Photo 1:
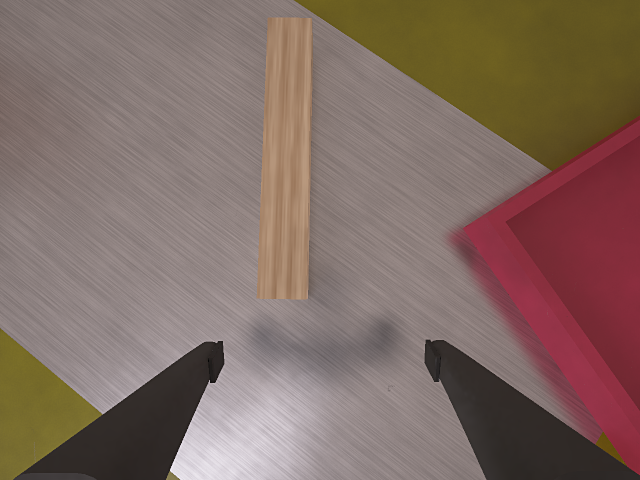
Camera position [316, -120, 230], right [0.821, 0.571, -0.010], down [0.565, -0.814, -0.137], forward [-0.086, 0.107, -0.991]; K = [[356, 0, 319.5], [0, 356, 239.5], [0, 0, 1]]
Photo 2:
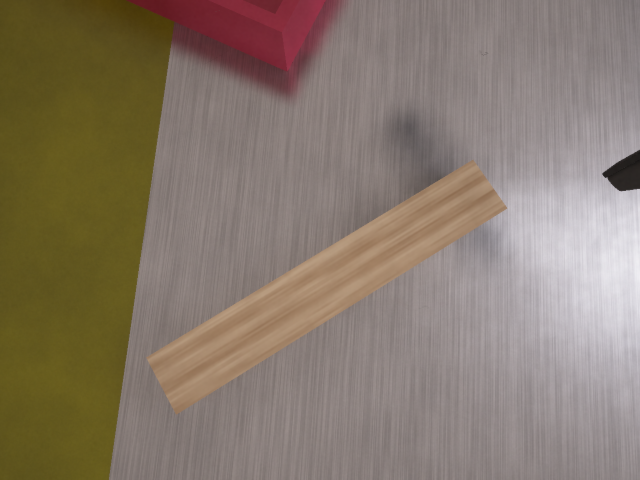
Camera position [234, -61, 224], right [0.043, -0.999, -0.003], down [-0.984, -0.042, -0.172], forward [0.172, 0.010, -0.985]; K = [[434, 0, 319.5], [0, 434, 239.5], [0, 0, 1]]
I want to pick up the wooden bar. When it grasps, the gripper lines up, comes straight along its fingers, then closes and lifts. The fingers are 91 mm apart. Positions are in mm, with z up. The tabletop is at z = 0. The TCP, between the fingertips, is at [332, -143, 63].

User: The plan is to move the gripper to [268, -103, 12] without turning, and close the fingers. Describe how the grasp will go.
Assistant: It's held firmly, and lifts cleanly.

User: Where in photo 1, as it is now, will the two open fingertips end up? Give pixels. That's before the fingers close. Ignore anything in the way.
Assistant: [202, 222] and [348, 221]
